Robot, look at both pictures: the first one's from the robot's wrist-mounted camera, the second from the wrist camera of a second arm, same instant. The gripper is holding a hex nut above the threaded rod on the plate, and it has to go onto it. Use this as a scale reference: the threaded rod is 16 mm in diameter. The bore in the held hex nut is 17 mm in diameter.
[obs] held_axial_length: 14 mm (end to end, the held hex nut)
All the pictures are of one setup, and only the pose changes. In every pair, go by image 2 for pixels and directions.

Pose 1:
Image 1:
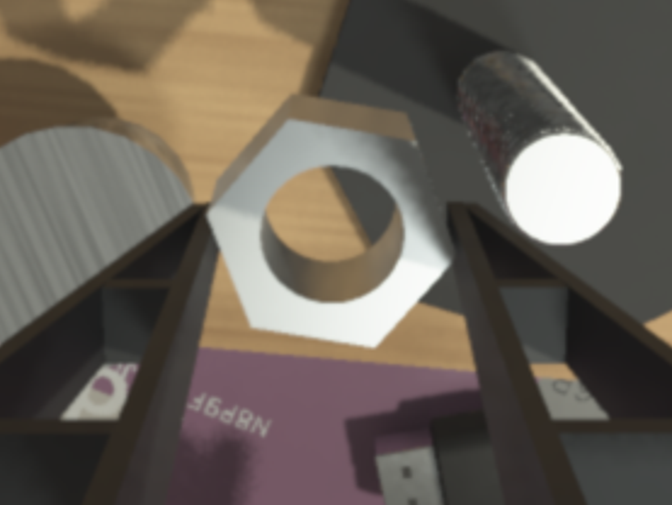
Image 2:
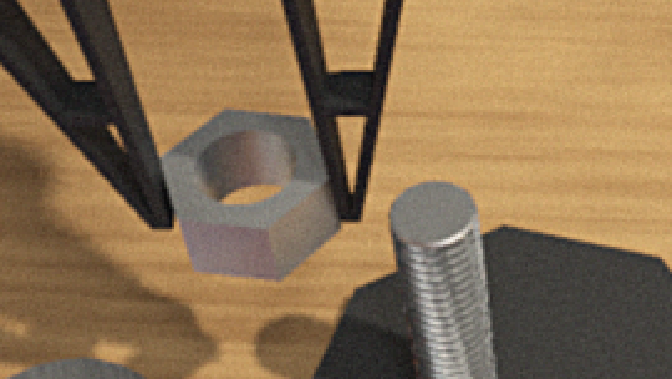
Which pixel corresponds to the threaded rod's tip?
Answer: (432,211)
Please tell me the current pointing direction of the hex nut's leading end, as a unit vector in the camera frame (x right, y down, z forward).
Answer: [-0.01, 0.64, 0.77]

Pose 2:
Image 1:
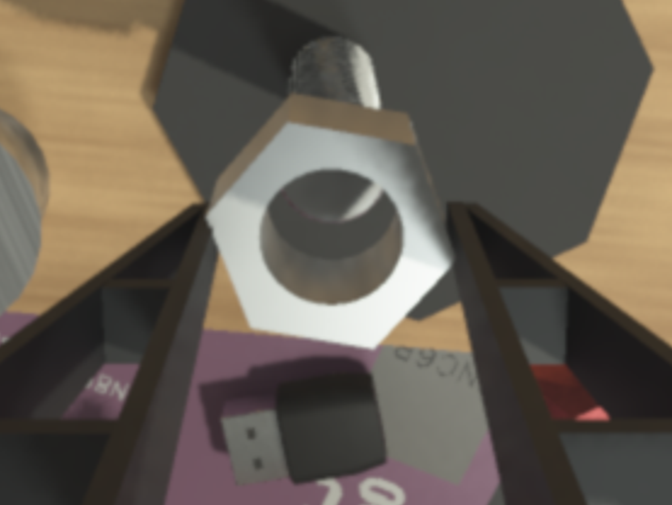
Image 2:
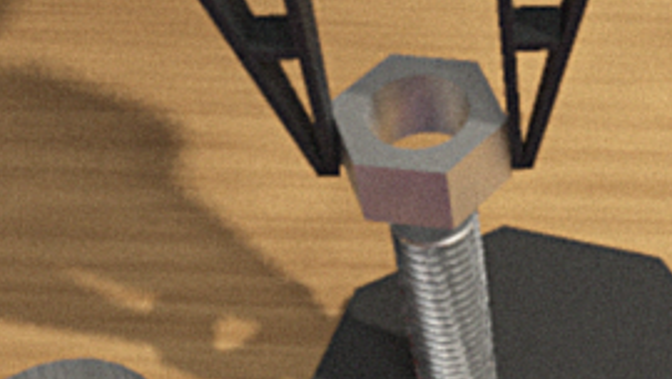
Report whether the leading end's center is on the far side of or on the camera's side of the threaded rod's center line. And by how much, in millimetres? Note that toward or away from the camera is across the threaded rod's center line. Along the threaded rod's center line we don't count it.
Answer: 0 mm
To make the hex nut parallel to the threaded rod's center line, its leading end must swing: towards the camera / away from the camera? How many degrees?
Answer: 0.0°
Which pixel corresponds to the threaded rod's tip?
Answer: (432,211)
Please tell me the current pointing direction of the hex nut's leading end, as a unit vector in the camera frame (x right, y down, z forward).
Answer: [0.01, 0.64, 0.77]
